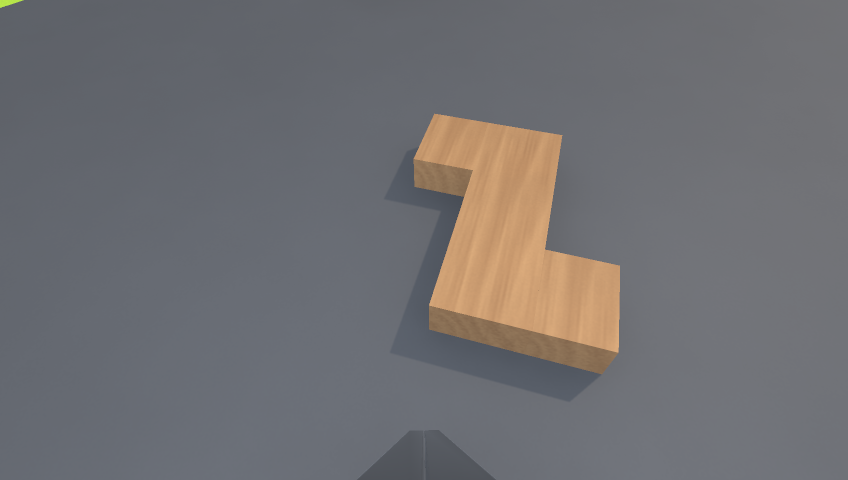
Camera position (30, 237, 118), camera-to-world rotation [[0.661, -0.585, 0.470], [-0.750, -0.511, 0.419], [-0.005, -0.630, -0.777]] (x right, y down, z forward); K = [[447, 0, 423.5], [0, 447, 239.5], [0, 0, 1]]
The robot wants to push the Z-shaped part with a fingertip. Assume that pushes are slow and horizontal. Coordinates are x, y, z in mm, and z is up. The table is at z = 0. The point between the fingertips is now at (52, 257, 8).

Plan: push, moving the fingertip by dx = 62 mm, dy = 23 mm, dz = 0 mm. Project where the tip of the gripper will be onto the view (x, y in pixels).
(498, 236)

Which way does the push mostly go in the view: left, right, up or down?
up

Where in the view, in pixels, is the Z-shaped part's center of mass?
(503, 220)

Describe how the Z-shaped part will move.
It slides along with almost no turn.
